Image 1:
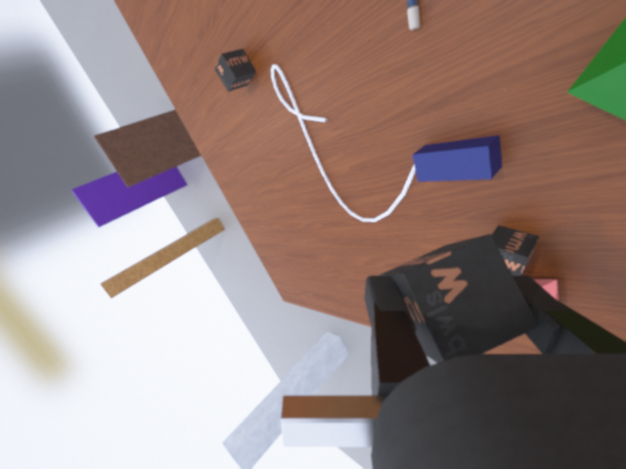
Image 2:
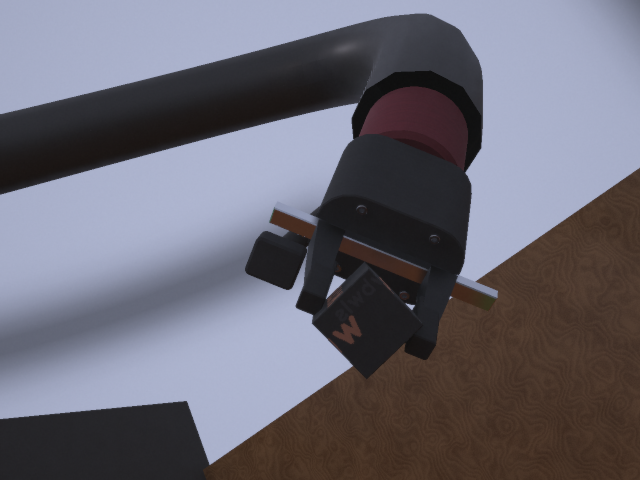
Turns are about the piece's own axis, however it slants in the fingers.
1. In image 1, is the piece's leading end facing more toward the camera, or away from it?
Away
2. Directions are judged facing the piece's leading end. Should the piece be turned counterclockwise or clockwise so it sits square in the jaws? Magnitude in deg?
23.7 degrees counterclockwise
